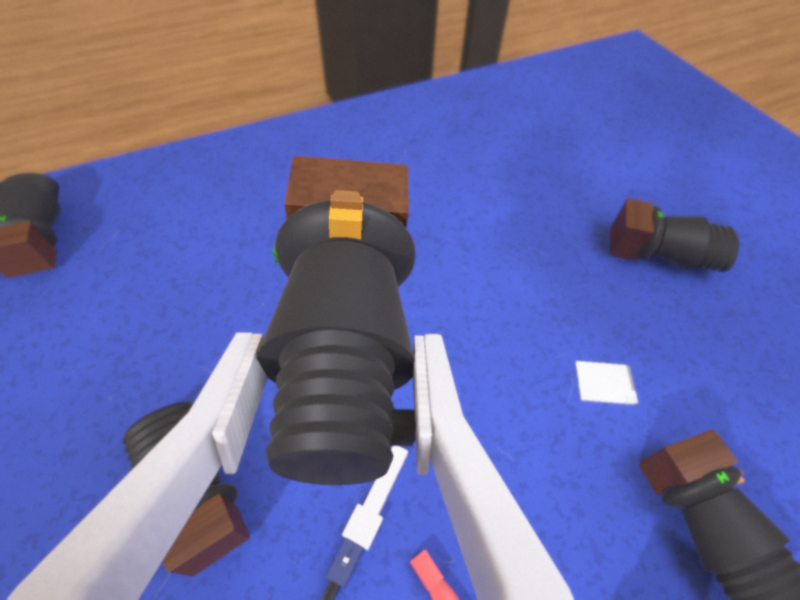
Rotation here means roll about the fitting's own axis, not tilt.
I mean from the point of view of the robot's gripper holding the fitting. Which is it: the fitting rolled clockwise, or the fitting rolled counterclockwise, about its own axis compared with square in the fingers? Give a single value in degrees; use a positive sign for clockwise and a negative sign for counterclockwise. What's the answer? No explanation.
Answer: +5

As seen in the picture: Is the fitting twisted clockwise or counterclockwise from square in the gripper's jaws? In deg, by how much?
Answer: Clockwise, 5 degrees

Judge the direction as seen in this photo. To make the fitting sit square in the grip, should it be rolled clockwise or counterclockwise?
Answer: Counterclockwise

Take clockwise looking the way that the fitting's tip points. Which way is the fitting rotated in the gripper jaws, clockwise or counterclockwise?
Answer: Clockwise
